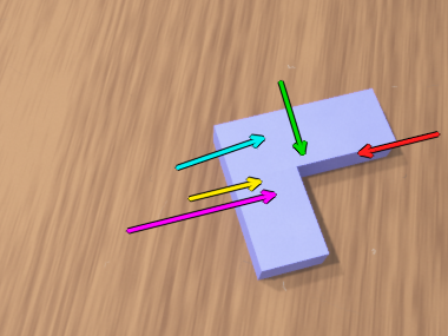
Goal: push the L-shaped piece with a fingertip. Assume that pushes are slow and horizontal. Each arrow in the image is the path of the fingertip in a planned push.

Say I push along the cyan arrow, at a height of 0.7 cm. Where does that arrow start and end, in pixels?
From [177, 167] to [262, 138]

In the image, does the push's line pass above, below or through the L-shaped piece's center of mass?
Above it

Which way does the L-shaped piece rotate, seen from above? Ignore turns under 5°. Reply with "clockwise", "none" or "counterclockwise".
clockwise
